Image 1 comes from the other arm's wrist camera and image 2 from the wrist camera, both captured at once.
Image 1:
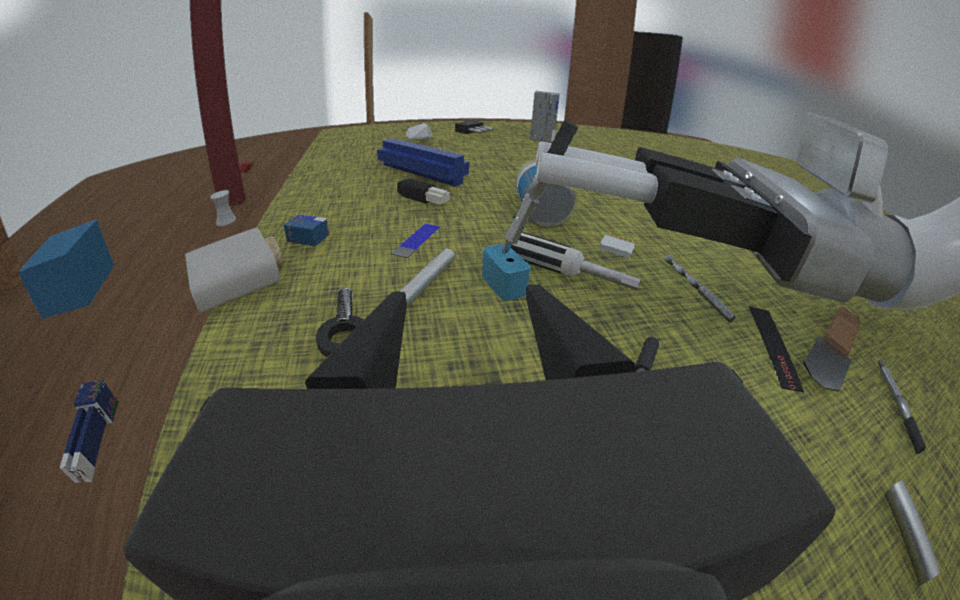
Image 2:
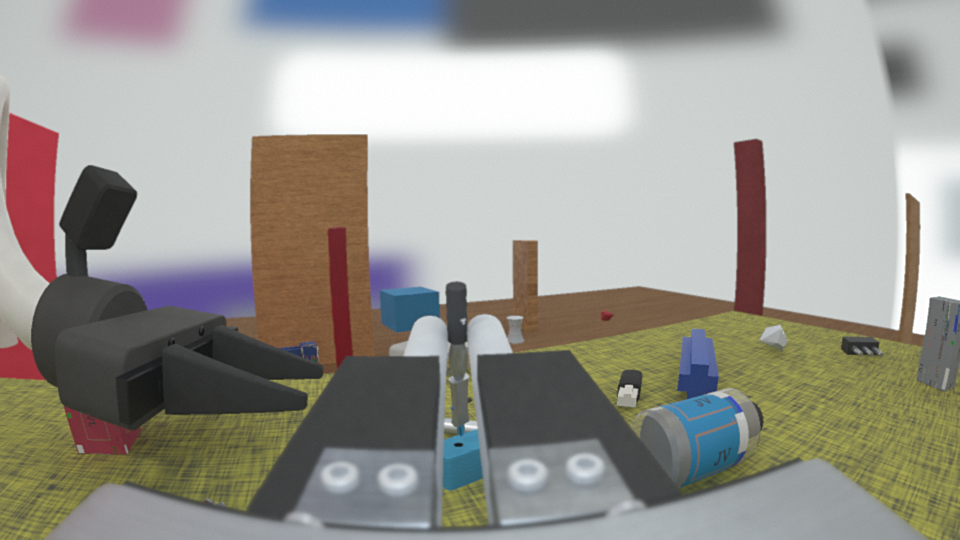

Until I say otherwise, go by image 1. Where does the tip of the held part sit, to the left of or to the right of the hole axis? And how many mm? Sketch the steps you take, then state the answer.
Tip at (503, 253), hole at (510, 259)
Gap along the axis ≈ 2.8 mm
Pushed straight in, it lands at (503, 258)
Its miss has a component of 7.3 px to the left
Scale that way ≈ 1.91 px/mm
Offset = 7.3 / 1.91 = 3.8 mm
Final answer: Left, 3.8 mm
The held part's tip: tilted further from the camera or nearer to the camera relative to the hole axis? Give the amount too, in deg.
0°
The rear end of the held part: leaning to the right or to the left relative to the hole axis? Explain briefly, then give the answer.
Tip at (503, 253)
50 mm back along its center line: (546, 170)
If it were straight, that would be at (511, 160)
The difference has a component of 36.4 px to the right
At about 2.16 px/mm, that's 36.4 / 2.16 = 16.9 mm
Its rear end leans asin(16.9 / 50) = 20° that way, so its tip points to the left
Final answer: Right
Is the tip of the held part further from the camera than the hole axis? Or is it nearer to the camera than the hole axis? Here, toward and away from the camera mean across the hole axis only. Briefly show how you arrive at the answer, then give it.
Image 1: tip at (503, 253), hole at (510, 259)
Image 2: tip at (461, 435), hole at (458, 444)
Let g be the gap along the axis, d the offset away from image 1's camera, and s the offset to the right in image 1
s ≈ -3.8 mm
In image 1 it looks 3.1 mm out along the axis: 0.86 g + 0.51 d + 0.01 s = 3.1
In image 2 it looks 1.3 mm across the axis (right is positive): 1.0 d = 1.3
Solving: g = 2.9 mm, d = 1.3 mm
Final answer: Further
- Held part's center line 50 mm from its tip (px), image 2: (457, 345)
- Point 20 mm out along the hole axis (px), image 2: (456, 404)
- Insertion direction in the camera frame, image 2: [0.02, 1.00, 0.09]
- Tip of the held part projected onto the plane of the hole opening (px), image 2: (461, 440)
